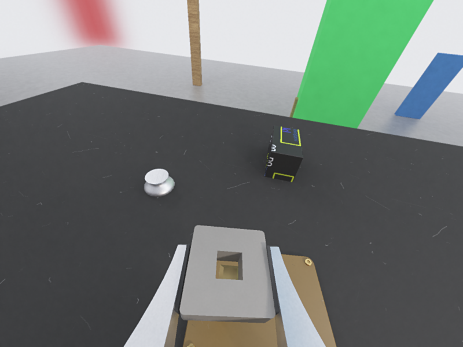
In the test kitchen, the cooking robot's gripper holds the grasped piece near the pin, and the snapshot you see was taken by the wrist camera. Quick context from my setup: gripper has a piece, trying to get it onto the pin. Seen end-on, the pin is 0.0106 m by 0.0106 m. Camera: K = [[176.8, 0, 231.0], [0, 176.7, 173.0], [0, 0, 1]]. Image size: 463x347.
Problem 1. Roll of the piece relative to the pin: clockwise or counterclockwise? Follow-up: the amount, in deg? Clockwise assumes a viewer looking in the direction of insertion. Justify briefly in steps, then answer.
Across its leading end, its midline runs from x=188, y=271 to x=262, y=275
Matched to the pin, that would run from x=189, y=269 to x=262, y=278
So it's rolled about 3° counterclockwise
Answer: 3 degrees counterclockwise
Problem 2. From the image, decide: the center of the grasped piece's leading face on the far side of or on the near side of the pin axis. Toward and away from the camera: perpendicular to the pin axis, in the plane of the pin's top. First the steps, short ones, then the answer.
Leading end at x=226, y=273, pin at x=229, y=275
Gap along the axis ≈ 4.3 mm
Pushed straight on, it lands at x=225, y=276
Its miss has a component of 2.3 px to the near side
Scale that way ≈ 2.25 px/mm
Offset = 2.3 / 2.25 = 1.0 mm
Answer: Near side
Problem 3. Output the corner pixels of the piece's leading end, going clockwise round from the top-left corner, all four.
x=194, y=235, x=258, y=241, x=267, y=323, x=180, y=320
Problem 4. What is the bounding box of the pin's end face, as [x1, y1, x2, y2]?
[222, 267, 236, 283]
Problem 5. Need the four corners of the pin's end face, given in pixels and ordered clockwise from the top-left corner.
x=223, y=267, x=236, y=268, x=236, y=283, x=222, y=282
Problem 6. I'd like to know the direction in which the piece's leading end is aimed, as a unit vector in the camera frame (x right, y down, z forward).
[-0.15, 0.73, 0.67]
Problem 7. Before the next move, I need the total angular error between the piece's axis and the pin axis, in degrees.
4
